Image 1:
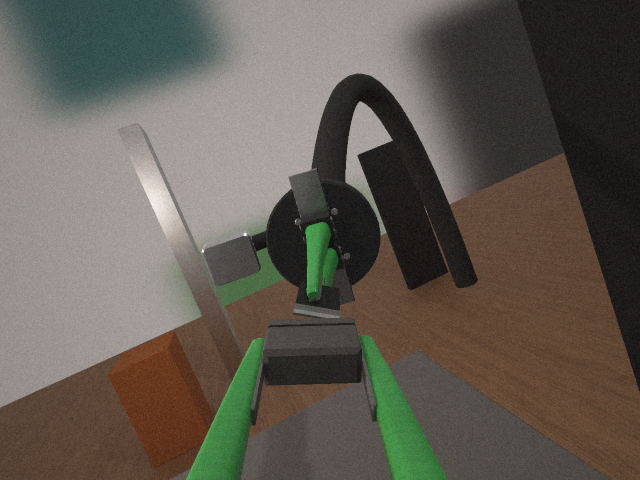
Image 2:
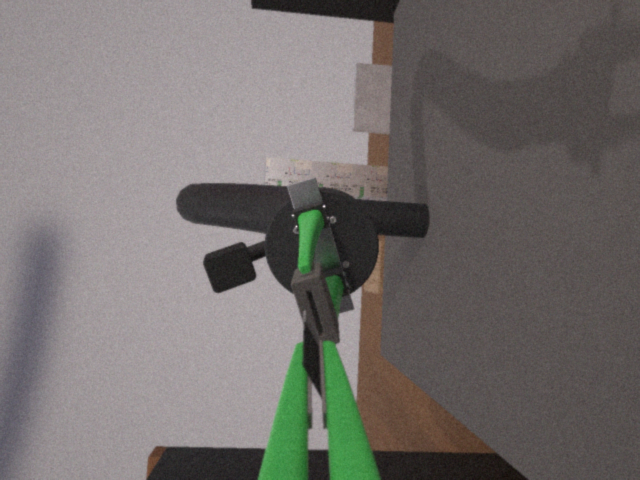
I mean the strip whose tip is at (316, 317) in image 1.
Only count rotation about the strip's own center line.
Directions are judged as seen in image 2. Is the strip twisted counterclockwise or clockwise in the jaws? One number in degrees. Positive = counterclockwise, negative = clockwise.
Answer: 26
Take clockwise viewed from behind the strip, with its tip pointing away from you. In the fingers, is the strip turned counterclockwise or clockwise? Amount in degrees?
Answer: Counterclockwise, 26°
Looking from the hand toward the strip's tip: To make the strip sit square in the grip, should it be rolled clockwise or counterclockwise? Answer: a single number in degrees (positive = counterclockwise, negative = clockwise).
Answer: -26
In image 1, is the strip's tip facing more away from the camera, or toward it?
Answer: Toward
